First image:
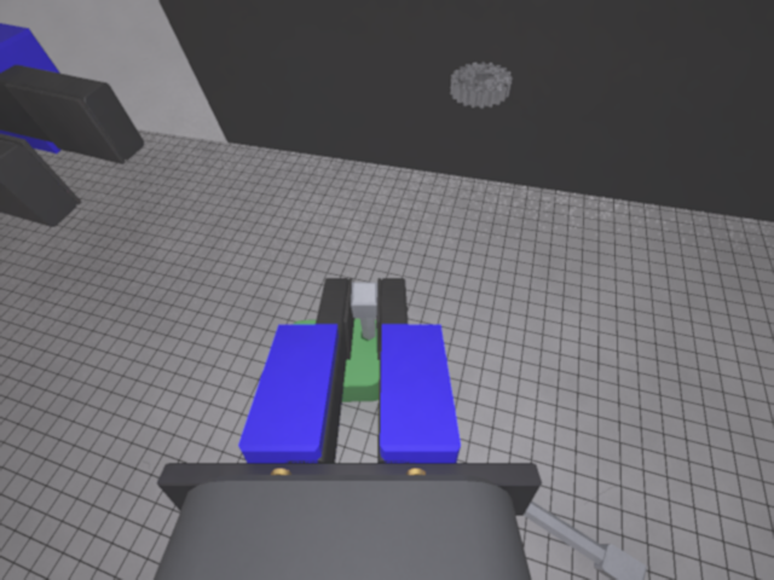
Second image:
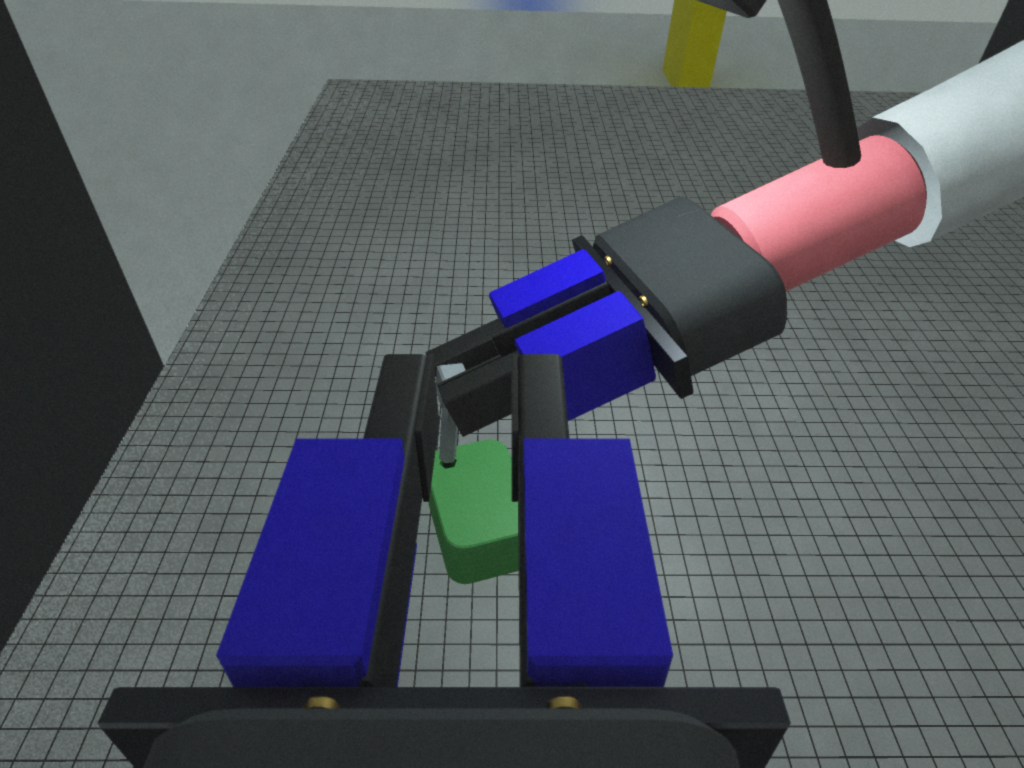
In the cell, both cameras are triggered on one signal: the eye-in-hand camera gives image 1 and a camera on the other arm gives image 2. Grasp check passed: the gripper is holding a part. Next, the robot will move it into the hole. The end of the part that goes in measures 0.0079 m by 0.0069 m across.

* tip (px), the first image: (369, 333)
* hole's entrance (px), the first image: (367, 334)
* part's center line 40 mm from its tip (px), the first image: (365, 302)
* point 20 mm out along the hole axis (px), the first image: (363, 317)
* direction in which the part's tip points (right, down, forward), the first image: [0.00, 0.45, 0.89]
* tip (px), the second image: (447, 458)
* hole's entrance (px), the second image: (448, 462)
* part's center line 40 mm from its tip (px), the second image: (451, 389)
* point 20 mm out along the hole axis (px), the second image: (446, 432)
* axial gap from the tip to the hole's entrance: 1.4 mm
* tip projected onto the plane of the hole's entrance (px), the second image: (447, 460)
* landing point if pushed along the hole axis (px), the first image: (369, 334)
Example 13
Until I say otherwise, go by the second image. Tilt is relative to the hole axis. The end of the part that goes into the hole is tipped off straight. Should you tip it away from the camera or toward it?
away
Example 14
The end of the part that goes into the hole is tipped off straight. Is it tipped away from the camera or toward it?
toward
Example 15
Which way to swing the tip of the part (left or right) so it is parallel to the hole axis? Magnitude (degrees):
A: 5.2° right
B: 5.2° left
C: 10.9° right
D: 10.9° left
A
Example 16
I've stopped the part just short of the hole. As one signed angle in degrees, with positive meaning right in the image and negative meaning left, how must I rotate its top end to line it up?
-5.2°
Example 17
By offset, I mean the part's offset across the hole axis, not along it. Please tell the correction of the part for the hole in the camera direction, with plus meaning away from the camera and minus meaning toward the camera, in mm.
-1.2 mm
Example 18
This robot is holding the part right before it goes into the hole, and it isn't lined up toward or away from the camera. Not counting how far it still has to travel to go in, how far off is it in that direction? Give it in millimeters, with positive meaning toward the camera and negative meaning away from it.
-1.2 mm
